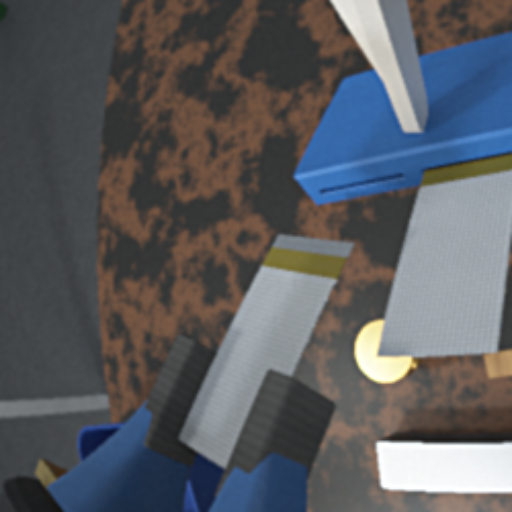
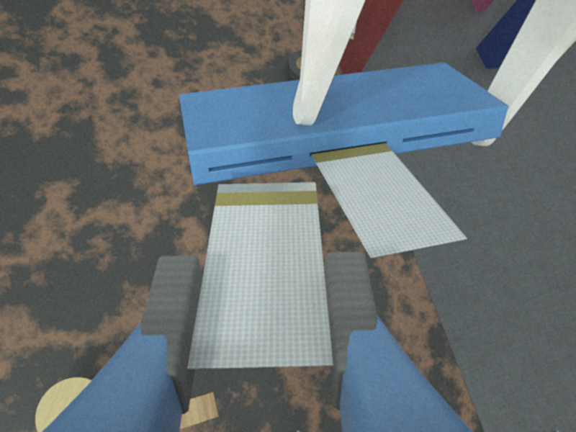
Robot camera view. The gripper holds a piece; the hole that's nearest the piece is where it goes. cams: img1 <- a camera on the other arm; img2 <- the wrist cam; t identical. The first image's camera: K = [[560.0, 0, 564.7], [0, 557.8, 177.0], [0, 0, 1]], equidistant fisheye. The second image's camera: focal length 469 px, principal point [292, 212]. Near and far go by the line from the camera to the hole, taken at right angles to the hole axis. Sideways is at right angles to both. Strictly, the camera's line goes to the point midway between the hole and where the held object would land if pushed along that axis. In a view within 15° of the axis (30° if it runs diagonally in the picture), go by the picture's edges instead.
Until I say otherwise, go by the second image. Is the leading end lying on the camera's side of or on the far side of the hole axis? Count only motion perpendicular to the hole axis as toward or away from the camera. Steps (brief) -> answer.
The second image: leading end at [267, 183], hole at [251, 164]
The first image: leading end at [314, 238], hole at [359, 184]
Let g be the gap along the axis, d the offset away from the second image's camera, and s the offset to the right in the second image
s ≈ 2.4 mm
In the second image it looks 6.9 mm out along the axis: 0.53 g + 0.85 d - 0.01 s = 6.9
In the first image it looks 16.9 mm out along the axis: 0.78 g + 0.32 d - 0.54 s = 16.9
Solving: g = 26.9 mm, d = -8.6 mm
=> camera's side

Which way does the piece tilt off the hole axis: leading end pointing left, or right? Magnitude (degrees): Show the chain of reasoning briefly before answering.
Leading end at [267, 183]
50 mm back along its center line: [261, 325]
If it were straight, that would be at [316, 311]
The difference has a component of 56.0 px left
At about 4.78 px/mm, that's 56.0 / 4.78 = 11.7 mm
Its tail end leans asin(11.7 / 50) = 14° that way, so its leading end points right
=> right, 14°

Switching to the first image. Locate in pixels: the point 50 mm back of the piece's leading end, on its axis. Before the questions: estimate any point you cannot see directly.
[226, 421]

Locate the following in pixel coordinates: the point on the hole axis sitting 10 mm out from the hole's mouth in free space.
[349, 210]

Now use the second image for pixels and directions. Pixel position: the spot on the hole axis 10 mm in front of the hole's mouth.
[257, 179]

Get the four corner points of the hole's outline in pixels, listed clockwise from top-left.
[208, 168], [292, 155], [292, 159], [209, 172]

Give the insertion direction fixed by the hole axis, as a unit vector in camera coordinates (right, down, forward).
[-0.25, -0.58, 0.77]

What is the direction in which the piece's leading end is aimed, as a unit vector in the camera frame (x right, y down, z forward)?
[-0.02, -0.64, 0.77]

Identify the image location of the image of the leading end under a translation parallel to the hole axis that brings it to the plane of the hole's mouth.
[250, 141]

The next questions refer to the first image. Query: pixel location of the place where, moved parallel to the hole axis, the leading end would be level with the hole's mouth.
[345, 162]

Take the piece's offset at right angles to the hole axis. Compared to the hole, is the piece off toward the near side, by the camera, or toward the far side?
Toward the near side, 6.3 mm.

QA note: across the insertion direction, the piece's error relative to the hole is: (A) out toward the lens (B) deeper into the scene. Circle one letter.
A
